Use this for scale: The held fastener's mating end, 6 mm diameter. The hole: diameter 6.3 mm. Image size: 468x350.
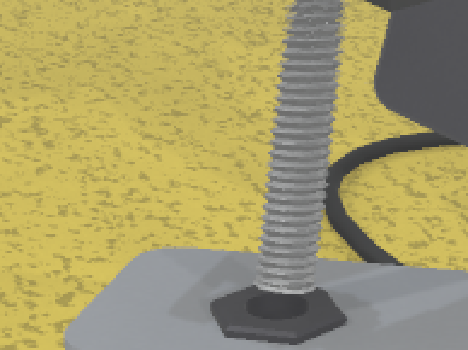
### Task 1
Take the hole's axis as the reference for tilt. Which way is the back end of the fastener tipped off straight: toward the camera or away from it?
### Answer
The back end is tipped away from the camera.
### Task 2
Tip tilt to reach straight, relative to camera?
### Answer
9° away from the camera.
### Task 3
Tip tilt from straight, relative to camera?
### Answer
9° toward the camera.
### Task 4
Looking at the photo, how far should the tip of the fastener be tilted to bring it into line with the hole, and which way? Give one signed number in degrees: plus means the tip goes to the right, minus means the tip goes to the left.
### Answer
6°
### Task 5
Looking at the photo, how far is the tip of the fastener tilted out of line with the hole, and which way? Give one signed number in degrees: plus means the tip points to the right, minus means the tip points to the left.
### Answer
-6°
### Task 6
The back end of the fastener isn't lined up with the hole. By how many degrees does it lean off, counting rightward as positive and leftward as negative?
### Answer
+6°
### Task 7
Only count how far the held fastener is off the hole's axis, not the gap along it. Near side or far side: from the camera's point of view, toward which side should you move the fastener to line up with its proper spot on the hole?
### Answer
Near side
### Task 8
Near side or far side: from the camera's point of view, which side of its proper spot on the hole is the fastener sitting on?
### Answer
Far side
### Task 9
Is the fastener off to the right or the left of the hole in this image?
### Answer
The right
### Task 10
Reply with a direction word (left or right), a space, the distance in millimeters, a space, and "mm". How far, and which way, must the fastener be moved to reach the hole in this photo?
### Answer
left 0.6 mm
